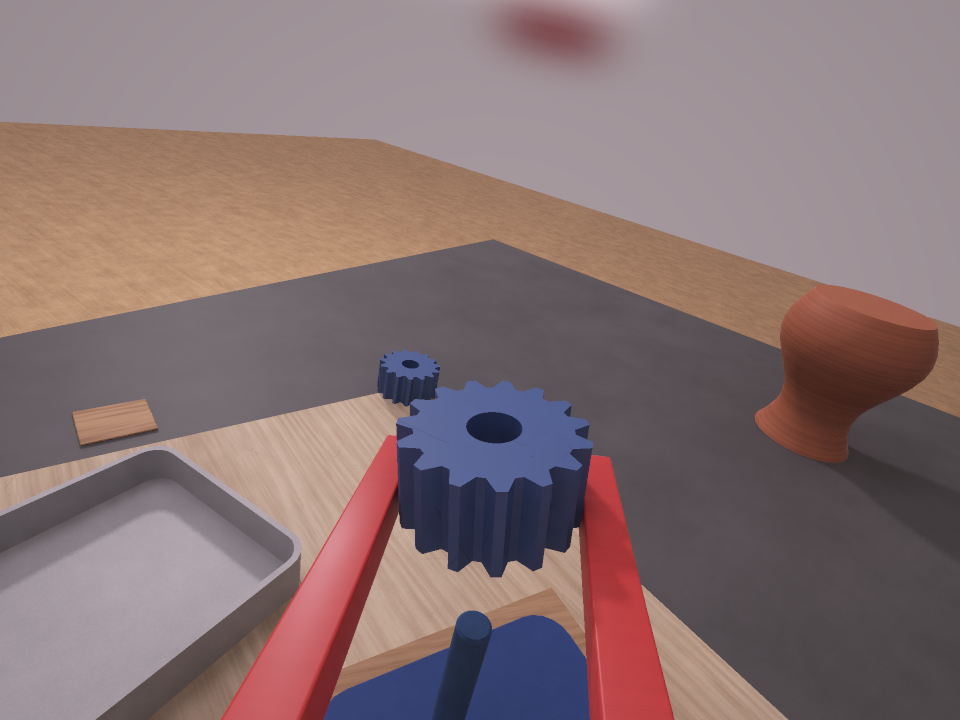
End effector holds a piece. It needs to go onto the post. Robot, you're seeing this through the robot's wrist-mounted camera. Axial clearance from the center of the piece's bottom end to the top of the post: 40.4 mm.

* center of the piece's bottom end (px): (489, 504)
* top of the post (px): (474, 624)
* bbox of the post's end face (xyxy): [459, 611, 489, 639]
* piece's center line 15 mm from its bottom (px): (493, 444)
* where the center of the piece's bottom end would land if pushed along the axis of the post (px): (457, 628)
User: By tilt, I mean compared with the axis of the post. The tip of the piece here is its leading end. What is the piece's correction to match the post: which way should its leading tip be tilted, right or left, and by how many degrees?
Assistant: Left, 9 degrees
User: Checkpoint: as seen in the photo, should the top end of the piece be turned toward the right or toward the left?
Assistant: right
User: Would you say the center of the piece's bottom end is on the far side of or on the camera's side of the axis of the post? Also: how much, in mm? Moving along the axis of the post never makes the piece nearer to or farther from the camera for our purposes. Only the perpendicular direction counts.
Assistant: camera's side, 2.4 mm
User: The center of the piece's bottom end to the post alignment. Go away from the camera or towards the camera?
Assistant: away
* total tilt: 9°
